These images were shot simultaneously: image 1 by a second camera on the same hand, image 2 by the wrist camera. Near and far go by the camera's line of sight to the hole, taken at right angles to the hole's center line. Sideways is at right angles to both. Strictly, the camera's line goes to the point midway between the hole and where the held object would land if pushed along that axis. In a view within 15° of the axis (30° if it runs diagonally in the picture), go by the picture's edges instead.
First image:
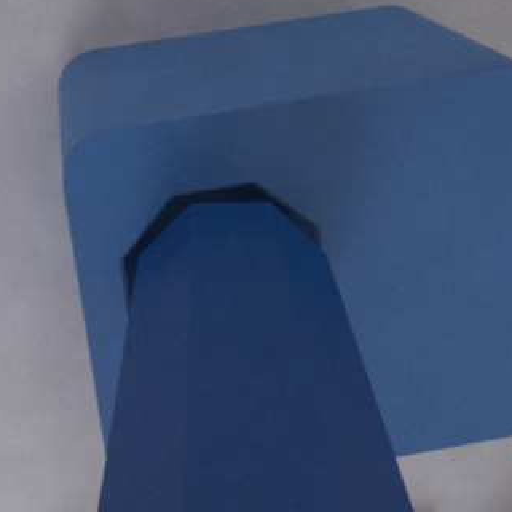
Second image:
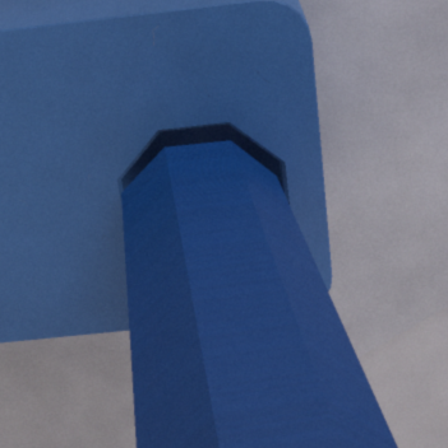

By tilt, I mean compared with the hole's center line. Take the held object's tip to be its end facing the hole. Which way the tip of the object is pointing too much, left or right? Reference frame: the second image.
It points too much to the left.
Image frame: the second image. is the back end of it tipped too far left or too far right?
right
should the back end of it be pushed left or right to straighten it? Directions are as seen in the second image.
left
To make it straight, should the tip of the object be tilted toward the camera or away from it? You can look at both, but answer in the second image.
The tip should be tilted 2° away from the camera.
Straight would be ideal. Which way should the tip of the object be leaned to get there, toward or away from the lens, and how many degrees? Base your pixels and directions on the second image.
Away from the lens, 2°
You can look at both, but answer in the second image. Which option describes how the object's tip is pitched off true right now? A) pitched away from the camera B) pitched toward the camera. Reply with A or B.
B
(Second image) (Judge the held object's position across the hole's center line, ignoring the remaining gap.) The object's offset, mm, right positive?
-1 mm
